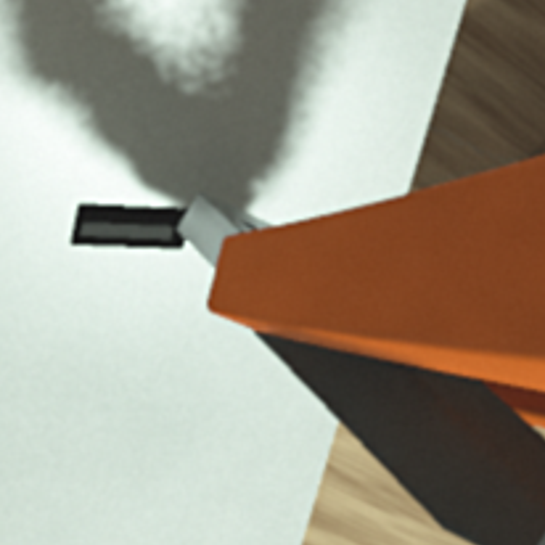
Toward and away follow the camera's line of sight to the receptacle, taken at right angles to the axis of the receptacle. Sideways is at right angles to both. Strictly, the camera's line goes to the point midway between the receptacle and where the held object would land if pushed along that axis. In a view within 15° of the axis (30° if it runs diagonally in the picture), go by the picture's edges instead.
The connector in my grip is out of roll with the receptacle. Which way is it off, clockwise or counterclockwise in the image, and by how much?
Clockwise, by 21°.
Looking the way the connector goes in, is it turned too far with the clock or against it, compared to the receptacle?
With it
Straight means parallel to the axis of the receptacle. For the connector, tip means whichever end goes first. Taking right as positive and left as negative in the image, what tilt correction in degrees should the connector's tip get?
4°
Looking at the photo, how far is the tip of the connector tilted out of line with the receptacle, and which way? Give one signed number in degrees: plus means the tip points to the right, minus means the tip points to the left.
-4°
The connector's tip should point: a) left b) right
b
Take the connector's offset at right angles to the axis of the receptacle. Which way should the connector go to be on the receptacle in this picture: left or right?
left
